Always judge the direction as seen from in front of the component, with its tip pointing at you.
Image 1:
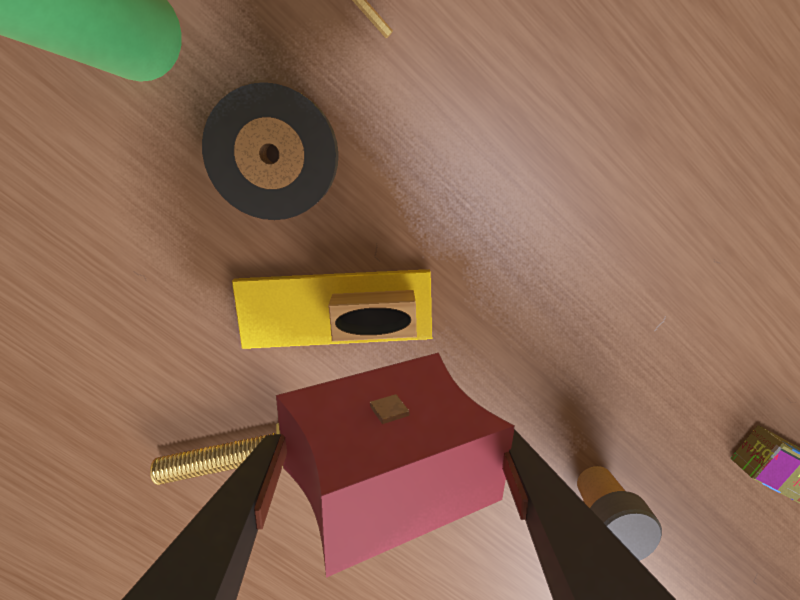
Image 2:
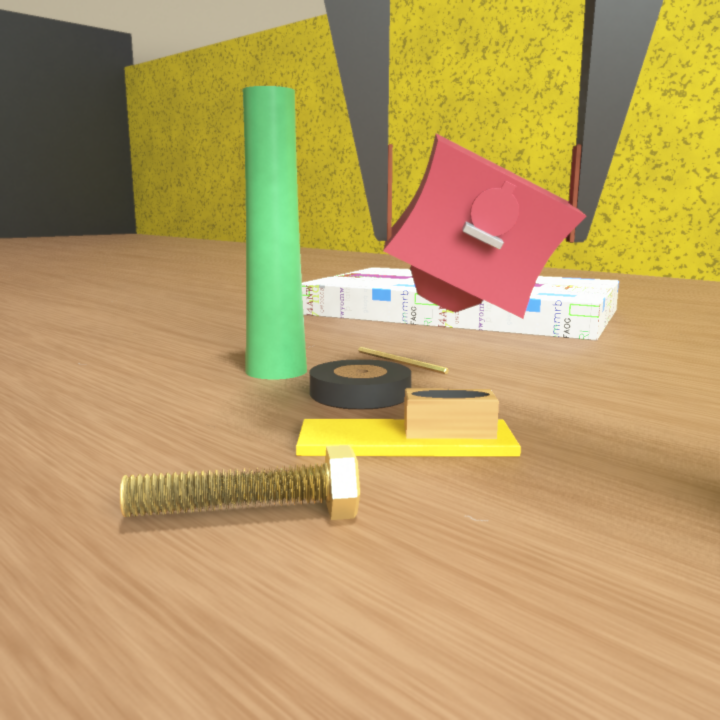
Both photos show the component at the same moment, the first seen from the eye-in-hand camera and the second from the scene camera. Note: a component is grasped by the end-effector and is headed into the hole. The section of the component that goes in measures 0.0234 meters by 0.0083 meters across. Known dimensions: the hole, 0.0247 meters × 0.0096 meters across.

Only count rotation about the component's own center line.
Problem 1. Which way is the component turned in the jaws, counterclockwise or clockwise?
Counterclockwise
